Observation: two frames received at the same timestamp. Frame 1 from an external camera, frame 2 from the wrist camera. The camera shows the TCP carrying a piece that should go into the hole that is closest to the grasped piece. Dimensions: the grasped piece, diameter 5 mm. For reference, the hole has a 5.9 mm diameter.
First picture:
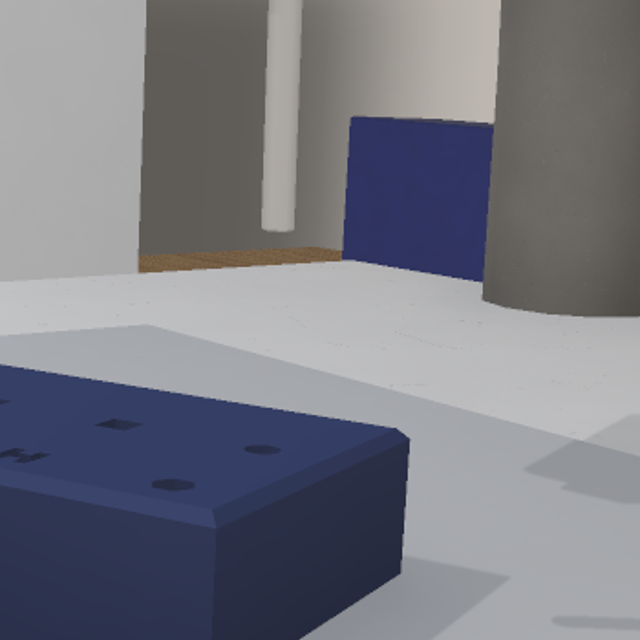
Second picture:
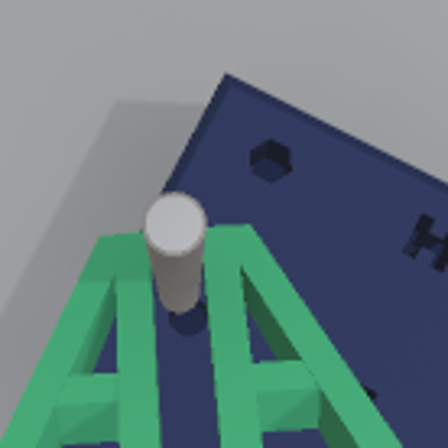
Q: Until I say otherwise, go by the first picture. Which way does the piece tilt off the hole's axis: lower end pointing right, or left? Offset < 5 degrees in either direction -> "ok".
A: ok
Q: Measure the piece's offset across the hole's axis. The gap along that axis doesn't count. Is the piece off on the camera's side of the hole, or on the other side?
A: the camera's side
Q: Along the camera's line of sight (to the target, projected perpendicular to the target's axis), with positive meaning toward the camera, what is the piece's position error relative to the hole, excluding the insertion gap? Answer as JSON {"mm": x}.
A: {"mm": 0.8}
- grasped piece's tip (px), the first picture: (277, 230)
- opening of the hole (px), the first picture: (262, 449)
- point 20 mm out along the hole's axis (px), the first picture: (268, 323)
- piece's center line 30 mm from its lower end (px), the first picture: (284, 28)
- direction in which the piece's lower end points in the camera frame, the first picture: [-0.04, 0.98, 0.20]
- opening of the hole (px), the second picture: (188, 316)
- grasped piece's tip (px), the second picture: (179, 293)
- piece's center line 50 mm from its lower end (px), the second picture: (175, 247)
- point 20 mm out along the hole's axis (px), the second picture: (186, 307)
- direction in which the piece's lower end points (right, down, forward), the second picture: [0.07, 0.11, 0.99]
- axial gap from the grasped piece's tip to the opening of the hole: 34.6 mm
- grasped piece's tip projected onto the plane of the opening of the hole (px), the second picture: (184, 310)
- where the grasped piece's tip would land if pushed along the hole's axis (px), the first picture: (266, 451)
